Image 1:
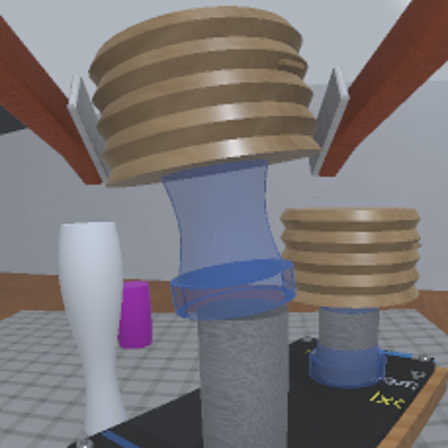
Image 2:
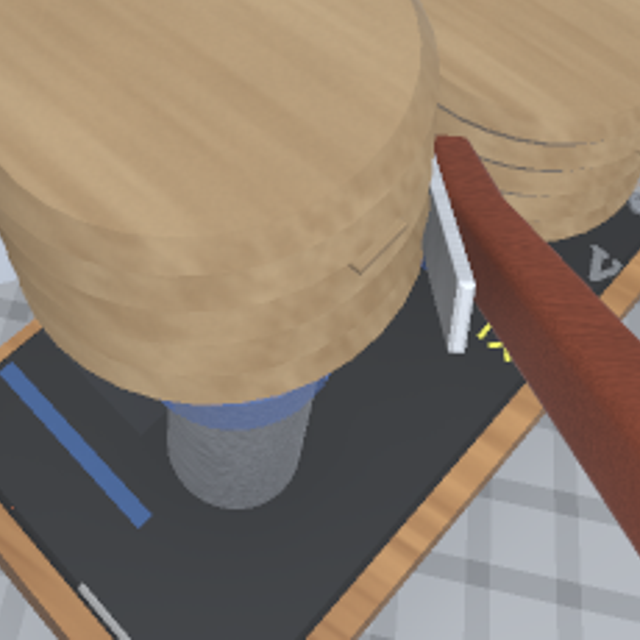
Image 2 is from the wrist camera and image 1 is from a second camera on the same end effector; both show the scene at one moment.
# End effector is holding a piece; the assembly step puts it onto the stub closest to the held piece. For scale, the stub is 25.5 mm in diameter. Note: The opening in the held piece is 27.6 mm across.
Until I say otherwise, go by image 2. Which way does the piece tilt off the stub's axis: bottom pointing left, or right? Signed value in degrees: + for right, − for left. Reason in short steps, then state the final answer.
Bottom at [236, 329]
50 mm back along its center line: [206, 143]
If it were straight, that would be at [256, 142]
The difference has a component of 49.2 px left
At about 7.67 px/mm, that's 49.2 / 7.67 = 6.4 mm
Its upper end leans asin(6.4 / 50) = 7° that way, so its bottom points right
=> 7

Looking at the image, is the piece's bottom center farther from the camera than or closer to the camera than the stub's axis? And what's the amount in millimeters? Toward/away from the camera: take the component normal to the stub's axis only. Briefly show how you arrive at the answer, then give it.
Image 2: bottom at [236, 329], stub at [247, 327]
Image 1: bottom at [235, 301], stub at [242, 308]
Let g be the gap along the axis, d the offset away from image 2's camera, and s the offset to the right in image 2
s ≈ -1.9 mm
In image 2 it looks -0.6 mm out along the axis: 0.47 g + 0.88 d + 0.01 s = -0.6
In image 1 it looks 1.8 mm out along the axis: 0.97 g + 0.24 d = 1.8
Solving: g = 2.3 mm, d = -1.9 mm
=> 1.9 mm closer

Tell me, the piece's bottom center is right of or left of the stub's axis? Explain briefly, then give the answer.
Bottom at [236, 329], stub at [247, 327]
Gap along the axis ≈ 2.3 mm
Pushed straight on, it lands at [235, 336]
Its miss has a component of 11.5 px left
Scale that way ≈ 6.15 px/mm
Offset = 11.5 / 6.15 = 1.9 mm
=> Left

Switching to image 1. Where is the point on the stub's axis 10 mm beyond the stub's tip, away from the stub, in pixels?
[242, 272]

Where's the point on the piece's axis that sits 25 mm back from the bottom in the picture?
[221, 210]

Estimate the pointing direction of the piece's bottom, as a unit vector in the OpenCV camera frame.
[0.16, 0.98, 0.14]

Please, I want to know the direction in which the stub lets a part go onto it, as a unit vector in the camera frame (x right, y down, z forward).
[0.03, 0.99, 0.13]

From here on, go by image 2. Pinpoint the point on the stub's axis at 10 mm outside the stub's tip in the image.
[251, 296]

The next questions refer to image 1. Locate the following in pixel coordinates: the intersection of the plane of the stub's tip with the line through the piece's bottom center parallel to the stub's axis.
[236, 310]

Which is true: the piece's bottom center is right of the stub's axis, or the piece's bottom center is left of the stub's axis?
Left

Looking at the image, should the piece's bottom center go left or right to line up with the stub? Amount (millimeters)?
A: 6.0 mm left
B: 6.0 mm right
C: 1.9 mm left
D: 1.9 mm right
D
